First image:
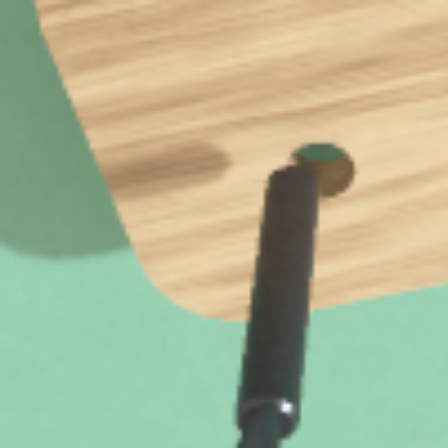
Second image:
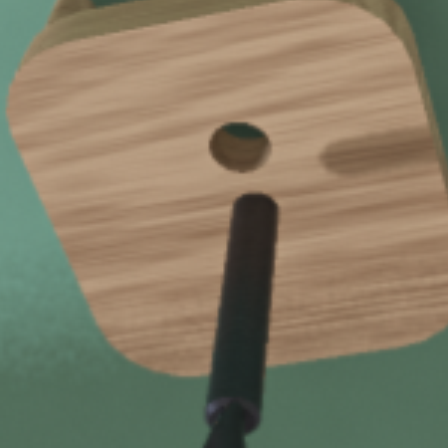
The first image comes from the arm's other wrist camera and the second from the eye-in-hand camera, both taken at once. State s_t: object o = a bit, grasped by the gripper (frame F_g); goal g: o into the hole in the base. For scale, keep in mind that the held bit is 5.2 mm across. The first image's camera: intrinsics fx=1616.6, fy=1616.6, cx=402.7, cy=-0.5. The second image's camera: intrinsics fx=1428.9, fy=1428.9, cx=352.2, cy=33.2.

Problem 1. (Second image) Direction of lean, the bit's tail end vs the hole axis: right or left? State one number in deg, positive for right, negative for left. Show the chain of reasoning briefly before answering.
Leading end at (256, 208)
30 mm back along its center line: (233, 414)
If it were straight, that would be at (222, 418)
The difference has a component of 9.5 px right
At about 11.05 px/mm, that's 9.5 / 11.05 = 0.9 mm
Its tail end leans asin(0.9 / 30) = 2° that way, so its leading end points left
Final answer: 2

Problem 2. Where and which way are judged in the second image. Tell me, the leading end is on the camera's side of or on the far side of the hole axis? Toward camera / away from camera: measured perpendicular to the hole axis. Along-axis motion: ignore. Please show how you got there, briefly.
The second image: leading end at (256, 208), hole at (240, 147)
The first image: leading end at (293, 184), hole at (320, 171)
Let g be the gap along the axis, d the offset away from the second image's camera, and s the offset to the right in the second image
s ≈ 2.8 mm
In the second image it looks 6.1 mm out along the axis: 0.61 g + 0.79 d - 0.01 s = 6.1
In the first image it looks 1.4 mm out along the axis: 0.59 g - 0.8 d - 0.09 s = 1.4
Solving: g = 6.5 mm, d = 2.7 mm
Final answer: far side

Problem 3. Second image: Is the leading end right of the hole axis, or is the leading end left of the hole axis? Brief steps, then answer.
Leading end at (256, 208), hole at (240, 147)
Gap along the axis ≈ 6.5 mm
Pushed straight in, it lands at (261, 171)
Its miss has a component of 25.3 px right
Scale that way ≈ 8.96 px/mm
Offset = 25.3 / 8.96 = 2.8 mm
Final answer: right

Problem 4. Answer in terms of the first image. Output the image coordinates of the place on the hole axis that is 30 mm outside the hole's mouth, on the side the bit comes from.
(311, 384)

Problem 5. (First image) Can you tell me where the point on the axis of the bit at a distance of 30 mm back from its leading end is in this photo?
(267, 416)

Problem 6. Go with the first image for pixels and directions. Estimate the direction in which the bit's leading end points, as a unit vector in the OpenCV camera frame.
[0.01, -0.52, 0.85]

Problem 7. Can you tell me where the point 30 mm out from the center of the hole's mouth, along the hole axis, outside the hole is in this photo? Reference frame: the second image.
(204, 340)

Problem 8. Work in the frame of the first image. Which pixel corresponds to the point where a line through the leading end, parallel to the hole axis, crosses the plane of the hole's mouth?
(296, 144)
